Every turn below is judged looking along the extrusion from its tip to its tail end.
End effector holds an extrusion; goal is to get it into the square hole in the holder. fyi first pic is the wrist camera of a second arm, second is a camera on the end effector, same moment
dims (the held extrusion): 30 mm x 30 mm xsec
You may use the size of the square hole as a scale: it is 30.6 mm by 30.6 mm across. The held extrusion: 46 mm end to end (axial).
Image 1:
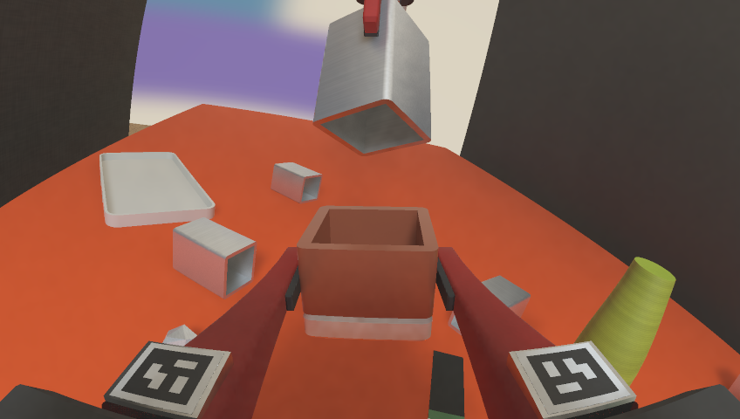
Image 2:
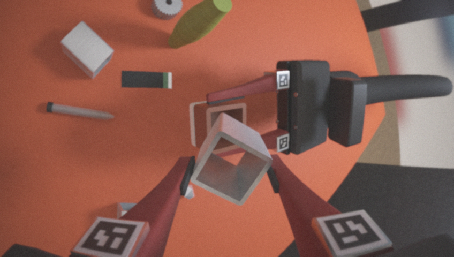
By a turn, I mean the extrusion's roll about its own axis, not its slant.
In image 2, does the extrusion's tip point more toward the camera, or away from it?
away
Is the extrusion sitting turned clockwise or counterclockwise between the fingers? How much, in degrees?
counterclockwise, 31 degrees
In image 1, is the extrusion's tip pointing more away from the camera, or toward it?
toward
